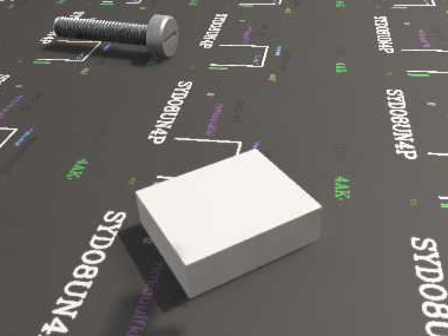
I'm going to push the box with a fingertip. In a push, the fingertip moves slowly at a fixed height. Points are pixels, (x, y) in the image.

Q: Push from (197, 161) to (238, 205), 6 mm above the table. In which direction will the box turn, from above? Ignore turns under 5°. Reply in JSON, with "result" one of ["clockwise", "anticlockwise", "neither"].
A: {"result": "clockwise"}
